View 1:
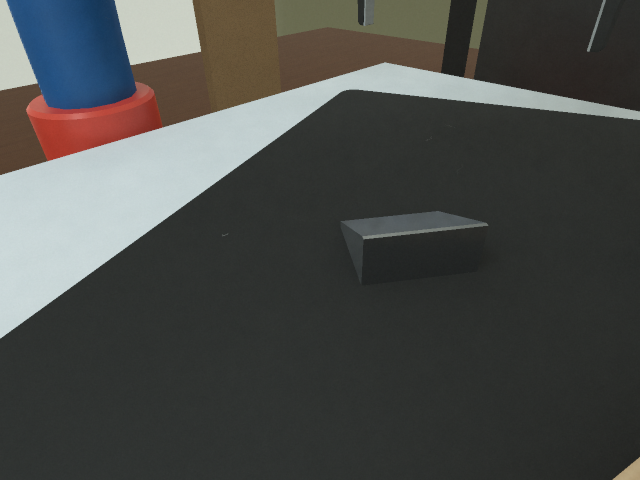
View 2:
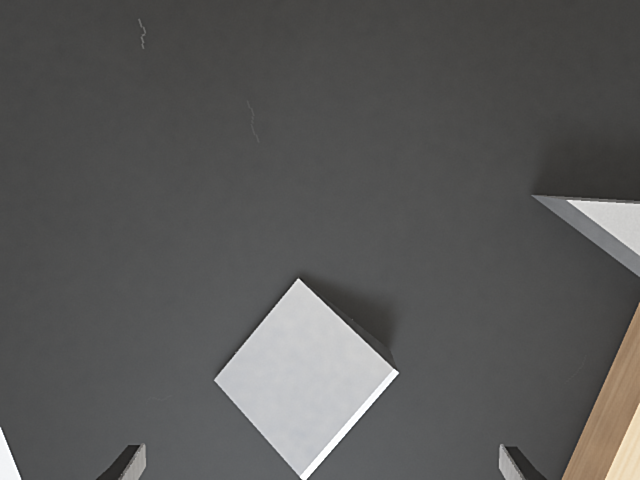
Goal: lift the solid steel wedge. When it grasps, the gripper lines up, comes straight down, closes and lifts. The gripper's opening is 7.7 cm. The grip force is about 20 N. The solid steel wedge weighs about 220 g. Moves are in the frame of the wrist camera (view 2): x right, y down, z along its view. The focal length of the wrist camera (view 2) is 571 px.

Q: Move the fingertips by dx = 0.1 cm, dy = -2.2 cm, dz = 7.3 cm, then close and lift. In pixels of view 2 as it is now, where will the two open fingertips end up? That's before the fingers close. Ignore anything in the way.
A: (212, 312) and (434, 312)

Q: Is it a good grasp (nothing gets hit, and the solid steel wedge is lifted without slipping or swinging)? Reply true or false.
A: false
